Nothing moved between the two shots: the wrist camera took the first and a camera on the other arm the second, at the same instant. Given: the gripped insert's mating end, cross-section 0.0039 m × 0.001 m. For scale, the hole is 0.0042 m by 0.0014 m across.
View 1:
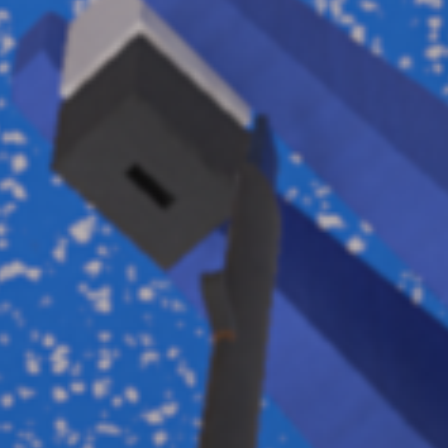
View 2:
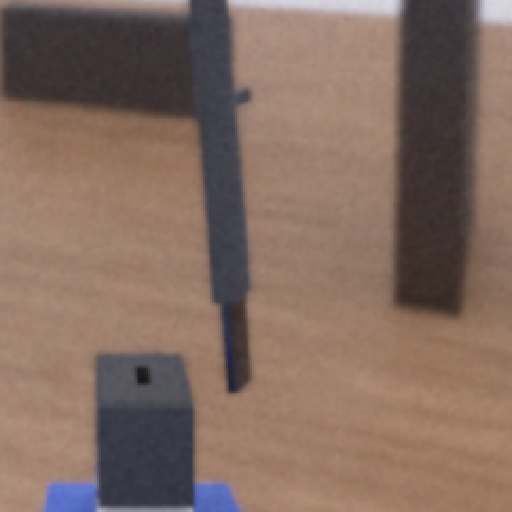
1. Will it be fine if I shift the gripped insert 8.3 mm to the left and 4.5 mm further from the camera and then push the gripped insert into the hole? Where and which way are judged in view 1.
No. Swing the gripped insert's rear end 4.9° to the right, pivoting on its leading end. Turn it 32.2° anticlockwise, as seen from its rear end. Then make that move, and push it straight in.
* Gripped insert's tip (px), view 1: [266, 137]
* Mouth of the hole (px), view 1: [150, 186]
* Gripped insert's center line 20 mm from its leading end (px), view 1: [244, 312]
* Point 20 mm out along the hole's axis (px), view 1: [139, 361]
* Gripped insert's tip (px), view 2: [239, 386]
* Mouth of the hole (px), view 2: [142, 375]
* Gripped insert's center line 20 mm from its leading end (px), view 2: [222, 171]
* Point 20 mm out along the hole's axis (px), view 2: [142, 168]
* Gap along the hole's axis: 0.2 mm
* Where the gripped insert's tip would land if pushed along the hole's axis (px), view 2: [239, 388]
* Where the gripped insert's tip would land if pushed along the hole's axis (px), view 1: [266, 135]

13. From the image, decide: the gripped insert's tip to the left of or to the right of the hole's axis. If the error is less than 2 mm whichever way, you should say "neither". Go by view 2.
Right

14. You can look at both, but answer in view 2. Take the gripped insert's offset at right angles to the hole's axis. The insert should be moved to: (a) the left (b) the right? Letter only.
a
